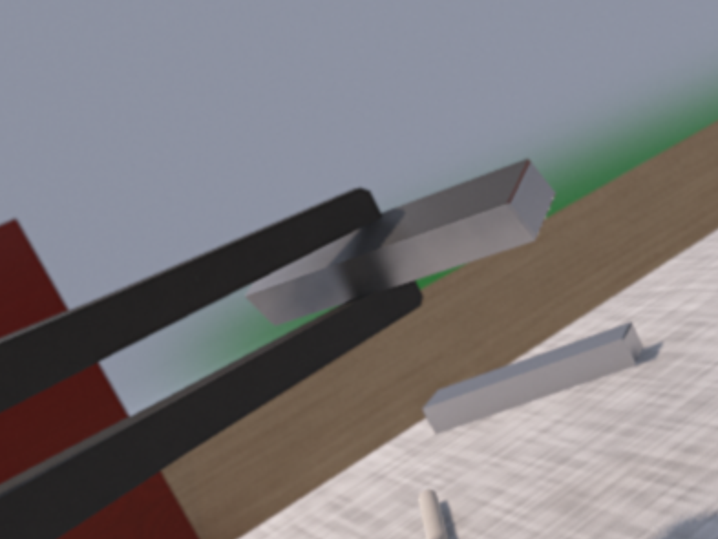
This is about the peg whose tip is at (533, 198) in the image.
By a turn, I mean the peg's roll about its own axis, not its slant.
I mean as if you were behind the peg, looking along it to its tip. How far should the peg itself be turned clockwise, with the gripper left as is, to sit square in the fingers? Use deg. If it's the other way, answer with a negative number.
-21

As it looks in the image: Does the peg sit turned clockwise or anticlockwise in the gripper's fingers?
Anticlockwise

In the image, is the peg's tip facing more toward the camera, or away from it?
Toward

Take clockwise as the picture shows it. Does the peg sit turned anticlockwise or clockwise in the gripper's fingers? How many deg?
Anticlockwise, 21°
